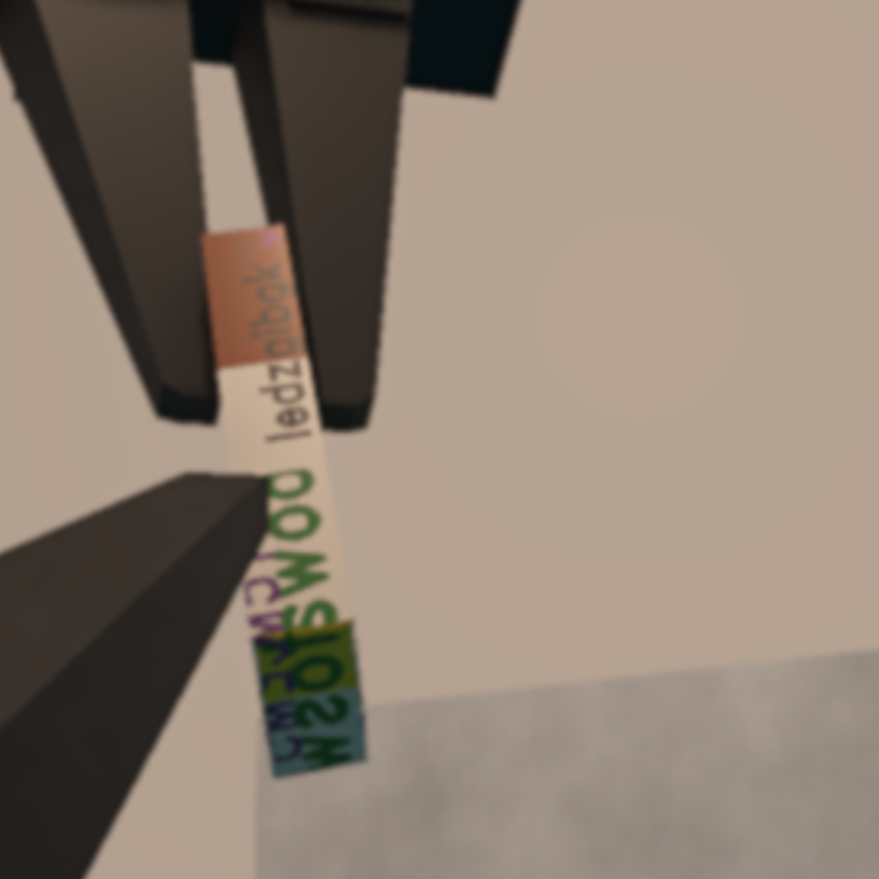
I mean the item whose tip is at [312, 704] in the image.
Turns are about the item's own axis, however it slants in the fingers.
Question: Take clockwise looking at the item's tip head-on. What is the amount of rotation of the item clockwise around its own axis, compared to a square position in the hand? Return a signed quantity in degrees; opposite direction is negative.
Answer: -15
